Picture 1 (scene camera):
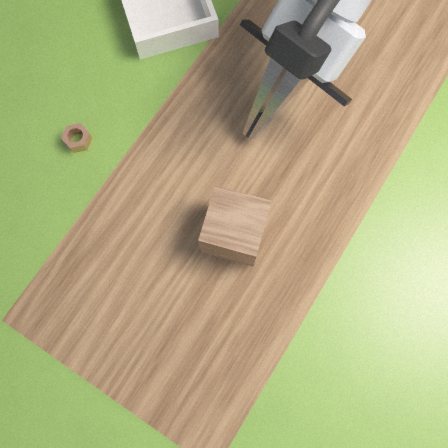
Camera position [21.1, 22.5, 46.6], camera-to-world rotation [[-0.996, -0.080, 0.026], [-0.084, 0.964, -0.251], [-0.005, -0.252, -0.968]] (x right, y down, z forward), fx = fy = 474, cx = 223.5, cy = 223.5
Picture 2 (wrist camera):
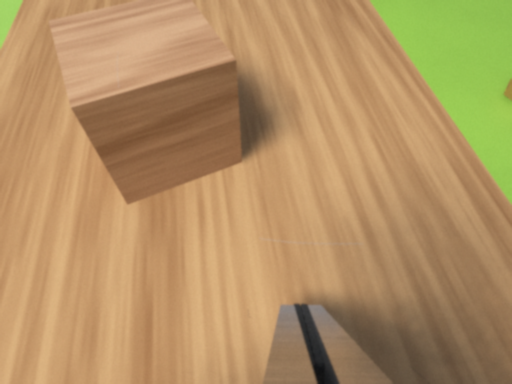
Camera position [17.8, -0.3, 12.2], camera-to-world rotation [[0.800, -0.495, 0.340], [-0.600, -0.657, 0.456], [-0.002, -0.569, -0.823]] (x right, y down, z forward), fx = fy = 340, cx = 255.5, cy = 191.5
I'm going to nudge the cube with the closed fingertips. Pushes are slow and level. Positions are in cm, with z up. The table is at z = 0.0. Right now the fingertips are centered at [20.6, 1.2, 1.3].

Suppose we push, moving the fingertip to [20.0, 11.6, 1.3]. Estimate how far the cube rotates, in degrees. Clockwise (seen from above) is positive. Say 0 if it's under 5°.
34
